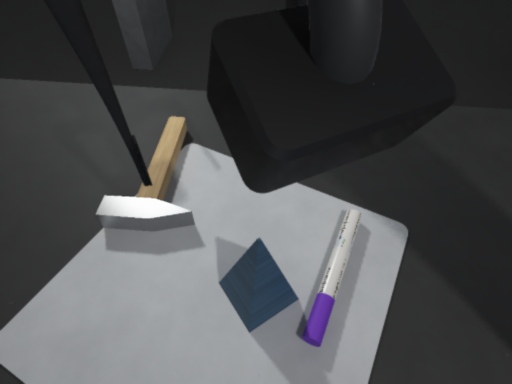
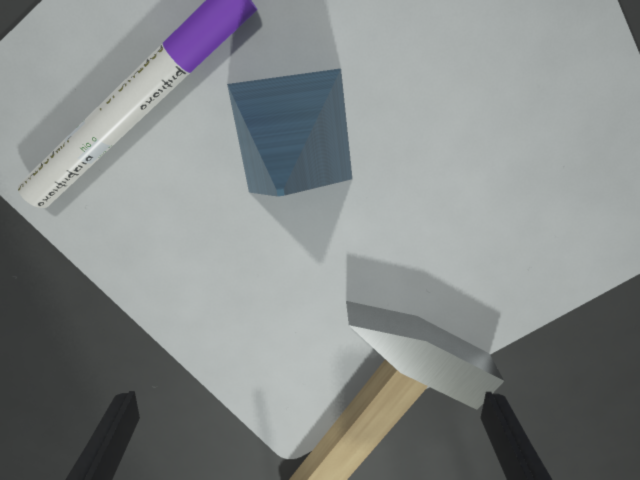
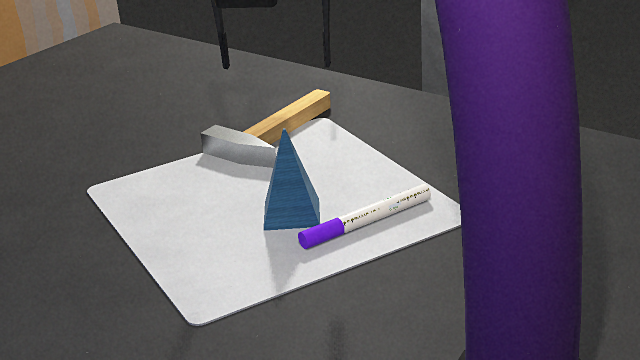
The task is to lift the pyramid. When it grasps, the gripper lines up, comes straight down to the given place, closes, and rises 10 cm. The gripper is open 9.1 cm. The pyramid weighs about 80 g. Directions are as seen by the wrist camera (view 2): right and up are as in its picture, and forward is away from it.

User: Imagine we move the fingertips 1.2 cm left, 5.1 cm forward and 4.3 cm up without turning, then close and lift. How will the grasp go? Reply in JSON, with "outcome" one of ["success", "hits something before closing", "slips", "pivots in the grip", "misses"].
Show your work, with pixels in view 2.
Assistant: Open fingertips: [159, 239] and [403, 241]
Their height above the table: 6.9 cm
Way in: clear.
Between the pads: nothing. They close 1.3 cm to the side of it.
Answer: {"outcome": "misses"}

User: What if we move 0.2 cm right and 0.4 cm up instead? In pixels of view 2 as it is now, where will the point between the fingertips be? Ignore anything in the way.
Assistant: [320, 389]

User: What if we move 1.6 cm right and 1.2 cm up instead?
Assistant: [371, 357]

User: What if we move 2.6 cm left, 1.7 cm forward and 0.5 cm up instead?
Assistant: [225, 368]

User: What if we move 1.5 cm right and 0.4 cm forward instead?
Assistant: [367, 399]
